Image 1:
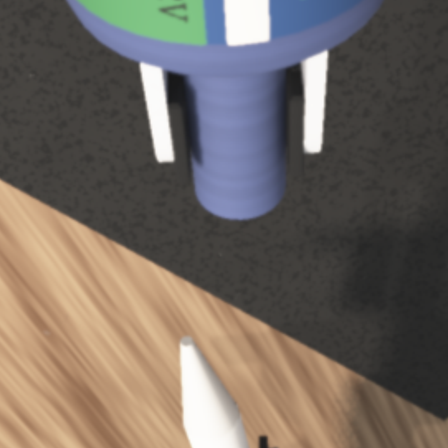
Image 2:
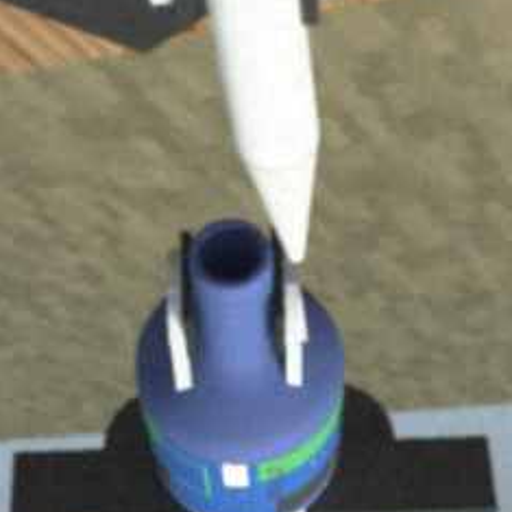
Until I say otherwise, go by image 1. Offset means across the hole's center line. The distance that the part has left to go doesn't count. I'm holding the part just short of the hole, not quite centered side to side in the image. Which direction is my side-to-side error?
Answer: Leftward.
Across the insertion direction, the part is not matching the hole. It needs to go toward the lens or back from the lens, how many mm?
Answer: Back from the lens, 13.0 mm.
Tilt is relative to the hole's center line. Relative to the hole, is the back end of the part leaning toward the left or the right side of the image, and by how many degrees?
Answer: Toward the right side, 5.0 degrees
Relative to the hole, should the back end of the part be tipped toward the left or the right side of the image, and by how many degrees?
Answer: Toward the left side, 5.0 degrees
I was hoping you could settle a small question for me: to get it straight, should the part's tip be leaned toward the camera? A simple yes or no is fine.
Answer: No
